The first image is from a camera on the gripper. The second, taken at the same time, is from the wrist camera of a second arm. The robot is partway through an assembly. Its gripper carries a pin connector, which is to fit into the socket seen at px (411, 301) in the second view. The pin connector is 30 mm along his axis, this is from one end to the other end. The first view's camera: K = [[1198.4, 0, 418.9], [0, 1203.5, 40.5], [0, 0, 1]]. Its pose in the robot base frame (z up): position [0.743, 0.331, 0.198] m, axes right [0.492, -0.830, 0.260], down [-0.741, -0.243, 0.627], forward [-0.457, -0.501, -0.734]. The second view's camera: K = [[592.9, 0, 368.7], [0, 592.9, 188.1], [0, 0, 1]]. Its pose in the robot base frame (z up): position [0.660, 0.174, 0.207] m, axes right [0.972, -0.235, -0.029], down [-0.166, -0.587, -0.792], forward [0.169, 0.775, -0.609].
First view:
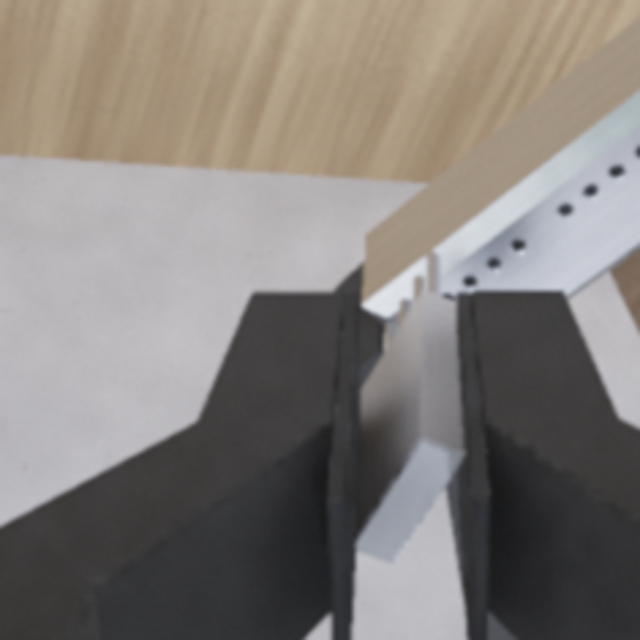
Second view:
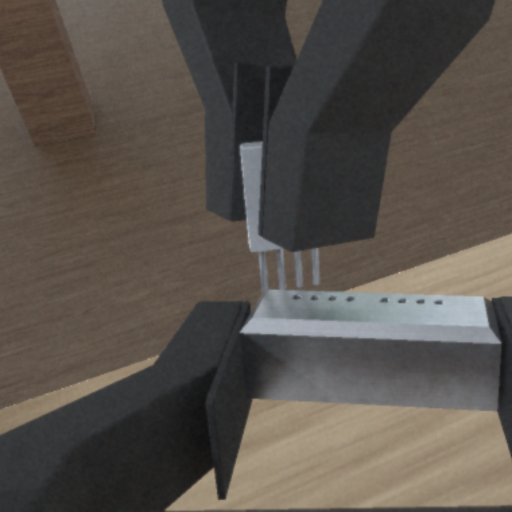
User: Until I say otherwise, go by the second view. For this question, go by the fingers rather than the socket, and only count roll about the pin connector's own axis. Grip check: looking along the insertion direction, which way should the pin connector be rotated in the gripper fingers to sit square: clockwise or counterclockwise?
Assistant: Counterclockwise

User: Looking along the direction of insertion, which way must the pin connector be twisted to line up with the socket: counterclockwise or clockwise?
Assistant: clockwise

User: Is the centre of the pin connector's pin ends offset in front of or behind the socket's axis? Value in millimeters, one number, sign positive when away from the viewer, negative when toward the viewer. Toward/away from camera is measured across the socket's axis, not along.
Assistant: +7.0

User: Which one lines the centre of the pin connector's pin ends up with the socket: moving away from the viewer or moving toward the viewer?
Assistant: Toward
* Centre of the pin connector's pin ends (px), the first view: x=411, y=291
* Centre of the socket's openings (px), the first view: x=604, y=182
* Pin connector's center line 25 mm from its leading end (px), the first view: x=407, y=462
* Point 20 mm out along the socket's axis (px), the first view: x=637, y=301
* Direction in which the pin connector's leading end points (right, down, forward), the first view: [0.01, -0.44, 0.90]
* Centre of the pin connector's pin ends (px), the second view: x=291, y=287
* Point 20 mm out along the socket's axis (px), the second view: x=412, y=202
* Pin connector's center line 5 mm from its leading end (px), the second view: x=289, y=264
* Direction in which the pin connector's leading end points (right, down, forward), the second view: [0.03, 0.96, 0.28]
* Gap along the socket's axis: 0.2 mm
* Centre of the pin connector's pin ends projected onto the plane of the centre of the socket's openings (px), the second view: x=291, y=288
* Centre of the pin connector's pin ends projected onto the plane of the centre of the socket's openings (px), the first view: x=411, y=290

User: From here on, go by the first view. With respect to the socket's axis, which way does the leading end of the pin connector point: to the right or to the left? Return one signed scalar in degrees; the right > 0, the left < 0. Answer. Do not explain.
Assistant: +1

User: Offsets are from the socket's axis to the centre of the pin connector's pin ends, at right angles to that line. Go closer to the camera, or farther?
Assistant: Closer.
